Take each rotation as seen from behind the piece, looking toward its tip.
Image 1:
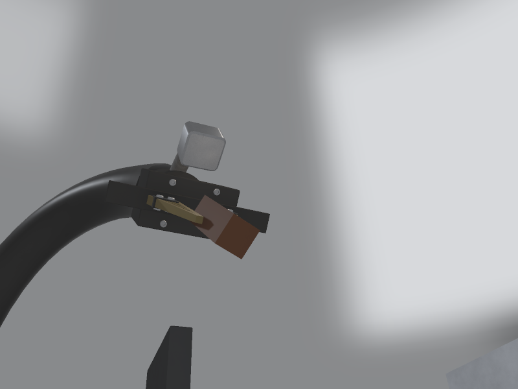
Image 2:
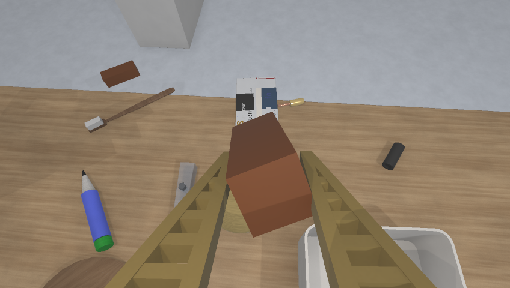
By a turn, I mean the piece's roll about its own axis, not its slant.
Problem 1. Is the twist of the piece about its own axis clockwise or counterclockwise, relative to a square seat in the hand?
Counterclockwise

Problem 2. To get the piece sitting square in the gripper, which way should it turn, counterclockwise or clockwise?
Clockwise

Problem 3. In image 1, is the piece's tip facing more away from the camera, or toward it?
Toward
